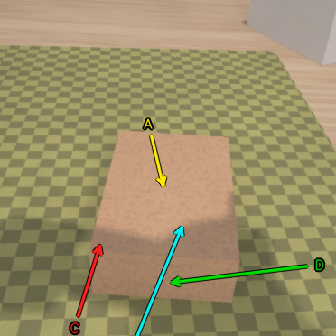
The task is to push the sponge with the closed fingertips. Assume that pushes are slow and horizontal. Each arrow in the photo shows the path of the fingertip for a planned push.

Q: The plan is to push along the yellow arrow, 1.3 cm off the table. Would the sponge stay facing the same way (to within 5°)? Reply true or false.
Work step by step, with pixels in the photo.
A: The push goes from [151, 136] to [163, 185].
In the photo, it goes mostly down.
The center of mass is at [168, 205].
The push's line passes through the center of mass.
Pushing down, through the center of mass, slides it with almost no turn.
Answer: true
